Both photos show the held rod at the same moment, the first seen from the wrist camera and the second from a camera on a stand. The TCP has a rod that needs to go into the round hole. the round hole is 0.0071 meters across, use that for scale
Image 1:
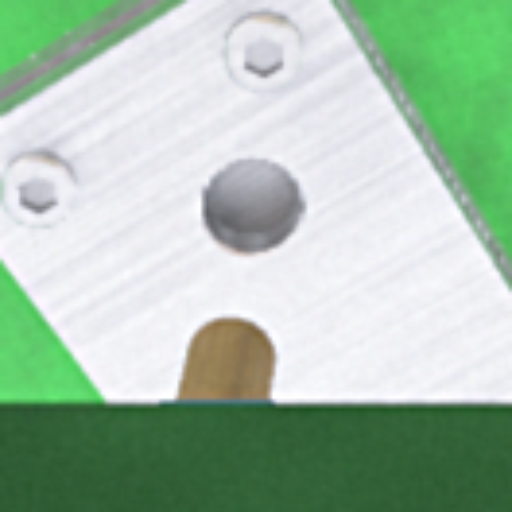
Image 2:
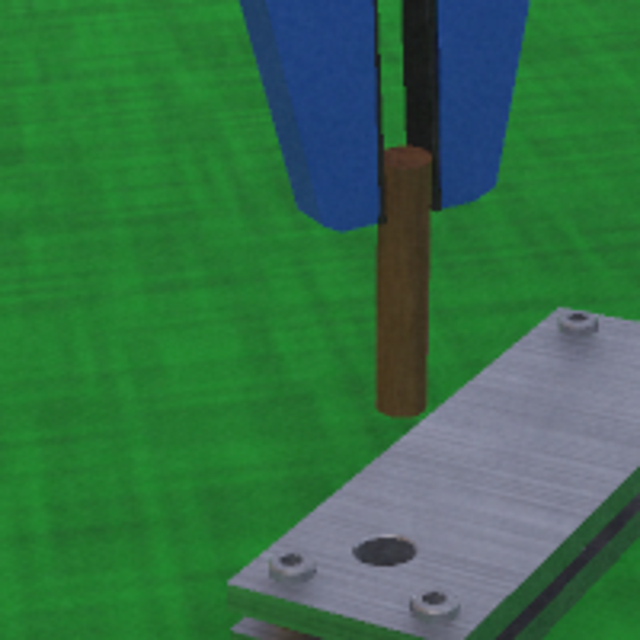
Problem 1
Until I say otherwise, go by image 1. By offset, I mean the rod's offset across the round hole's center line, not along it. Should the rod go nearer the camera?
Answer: Yes

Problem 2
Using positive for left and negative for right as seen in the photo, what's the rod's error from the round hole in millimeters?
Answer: +1.6 mm

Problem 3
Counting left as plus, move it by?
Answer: -1.6 mm

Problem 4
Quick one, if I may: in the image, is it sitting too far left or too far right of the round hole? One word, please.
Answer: left

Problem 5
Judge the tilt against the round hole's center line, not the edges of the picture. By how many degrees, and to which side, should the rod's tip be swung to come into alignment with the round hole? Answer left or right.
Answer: 6 degrees, left

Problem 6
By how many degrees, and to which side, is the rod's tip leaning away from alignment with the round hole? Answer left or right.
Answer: 6 degrees, right
